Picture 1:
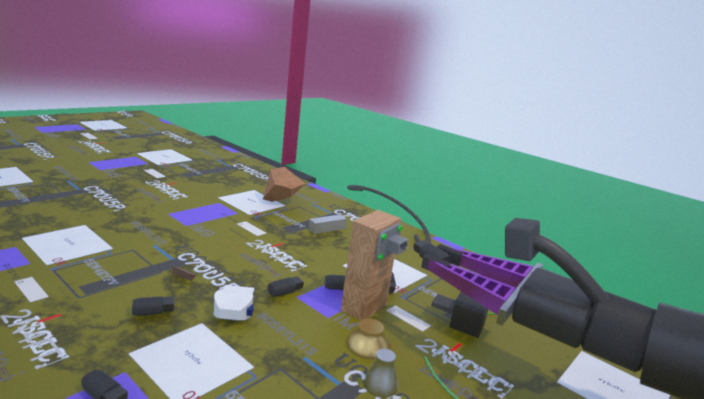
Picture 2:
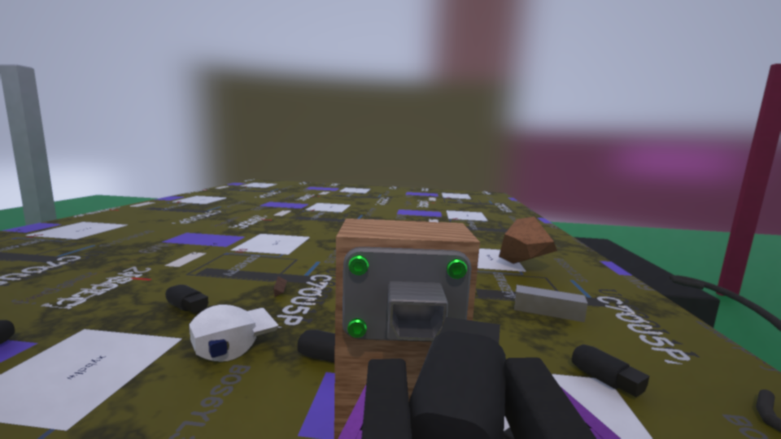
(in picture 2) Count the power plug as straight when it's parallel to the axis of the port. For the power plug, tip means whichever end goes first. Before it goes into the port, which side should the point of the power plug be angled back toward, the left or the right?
It should be angled back toward the left.
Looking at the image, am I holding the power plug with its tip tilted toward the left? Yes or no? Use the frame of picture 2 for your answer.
No
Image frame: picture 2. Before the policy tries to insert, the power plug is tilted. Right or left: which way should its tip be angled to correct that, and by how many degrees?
Left, 17.6 degrees
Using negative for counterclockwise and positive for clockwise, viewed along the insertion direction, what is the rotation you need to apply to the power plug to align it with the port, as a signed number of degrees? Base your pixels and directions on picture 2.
+2.7°
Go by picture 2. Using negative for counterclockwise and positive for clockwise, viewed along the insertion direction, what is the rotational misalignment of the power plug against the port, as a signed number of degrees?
-2.7°
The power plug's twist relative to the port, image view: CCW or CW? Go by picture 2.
CCW
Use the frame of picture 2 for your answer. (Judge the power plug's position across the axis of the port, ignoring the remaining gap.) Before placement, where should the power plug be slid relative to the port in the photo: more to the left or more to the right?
It should be slid more to the left.
